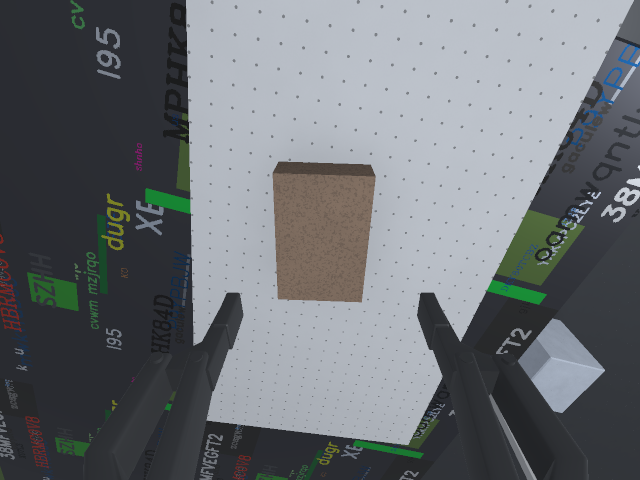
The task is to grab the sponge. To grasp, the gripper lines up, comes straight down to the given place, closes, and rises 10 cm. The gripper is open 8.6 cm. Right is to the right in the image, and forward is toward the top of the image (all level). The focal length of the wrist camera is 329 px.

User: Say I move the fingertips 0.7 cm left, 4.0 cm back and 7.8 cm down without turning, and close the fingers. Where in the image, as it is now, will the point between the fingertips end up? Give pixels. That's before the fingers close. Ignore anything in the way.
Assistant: (319, 278)

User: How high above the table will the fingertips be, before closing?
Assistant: 0.5 cm

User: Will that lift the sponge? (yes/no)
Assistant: yes
